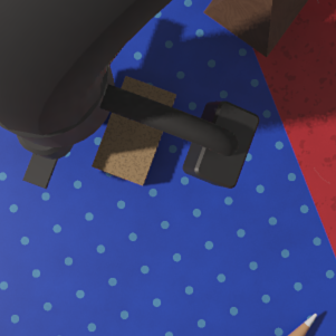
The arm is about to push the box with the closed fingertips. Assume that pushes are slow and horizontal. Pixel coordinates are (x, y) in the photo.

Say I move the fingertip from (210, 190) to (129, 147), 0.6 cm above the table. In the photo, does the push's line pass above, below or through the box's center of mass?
Below it

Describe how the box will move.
It slides, and turns clockwise by about 25° (seen from above).
